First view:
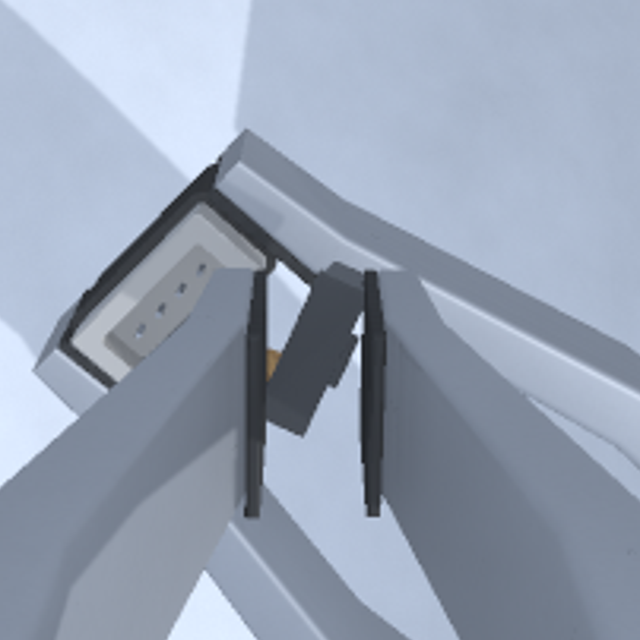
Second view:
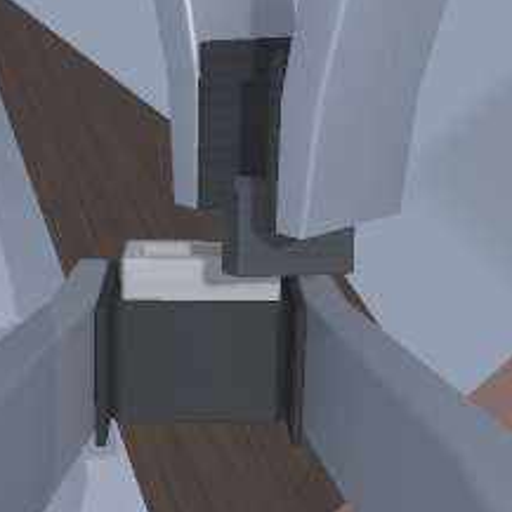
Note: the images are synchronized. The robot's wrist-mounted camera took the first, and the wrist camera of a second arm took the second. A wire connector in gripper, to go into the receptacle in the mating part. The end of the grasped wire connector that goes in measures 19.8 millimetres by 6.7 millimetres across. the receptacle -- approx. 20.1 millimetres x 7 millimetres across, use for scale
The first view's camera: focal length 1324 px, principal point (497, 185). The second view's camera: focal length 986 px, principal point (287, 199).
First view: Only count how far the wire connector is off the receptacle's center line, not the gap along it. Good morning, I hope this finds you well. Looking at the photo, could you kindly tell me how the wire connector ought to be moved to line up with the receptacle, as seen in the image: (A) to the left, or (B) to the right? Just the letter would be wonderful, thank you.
A
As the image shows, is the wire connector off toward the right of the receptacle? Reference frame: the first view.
Yes
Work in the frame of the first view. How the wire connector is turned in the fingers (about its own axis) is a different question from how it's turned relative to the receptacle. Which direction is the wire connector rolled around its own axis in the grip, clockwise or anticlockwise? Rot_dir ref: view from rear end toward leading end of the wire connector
Clockwise
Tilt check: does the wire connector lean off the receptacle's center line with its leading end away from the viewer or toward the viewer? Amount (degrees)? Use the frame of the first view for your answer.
Away, 5°
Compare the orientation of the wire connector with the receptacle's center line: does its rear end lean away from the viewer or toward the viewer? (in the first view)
Toward
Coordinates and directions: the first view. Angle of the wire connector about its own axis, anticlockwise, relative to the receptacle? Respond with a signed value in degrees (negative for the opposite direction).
20
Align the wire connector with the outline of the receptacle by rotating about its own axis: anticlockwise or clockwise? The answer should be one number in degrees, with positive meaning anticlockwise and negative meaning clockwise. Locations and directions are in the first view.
-20
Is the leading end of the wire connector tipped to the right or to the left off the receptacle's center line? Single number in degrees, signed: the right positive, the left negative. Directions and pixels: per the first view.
8
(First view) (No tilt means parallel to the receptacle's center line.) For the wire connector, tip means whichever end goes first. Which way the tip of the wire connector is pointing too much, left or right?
It points too much to the right.
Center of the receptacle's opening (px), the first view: (167, 308)
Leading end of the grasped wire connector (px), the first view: (327, 331)
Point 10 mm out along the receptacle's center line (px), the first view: (156, 331)
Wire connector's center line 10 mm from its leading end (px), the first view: (316, 346)
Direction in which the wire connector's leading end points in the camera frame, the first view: [0.01, -0.10, 0.99]
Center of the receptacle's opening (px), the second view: (202, 250)
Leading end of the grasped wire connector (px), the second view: (288, 273)
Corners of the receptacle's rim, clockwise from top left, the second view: (143, 244), (259, 245), (261, 256), (141, 254)
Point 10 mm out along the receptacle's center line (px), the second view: (203, 192)
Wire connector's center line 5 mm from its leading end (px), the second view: (288, 241)
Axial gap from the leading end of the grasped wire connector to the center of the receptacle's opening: 1.2 mm
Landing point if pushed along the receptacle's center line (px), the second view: (287, 280)
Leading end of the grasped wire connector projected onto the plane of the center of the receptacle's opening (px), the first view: (327, 328)
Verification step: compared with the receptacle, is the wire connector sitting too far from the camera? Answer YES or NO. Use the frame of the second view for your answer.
NO
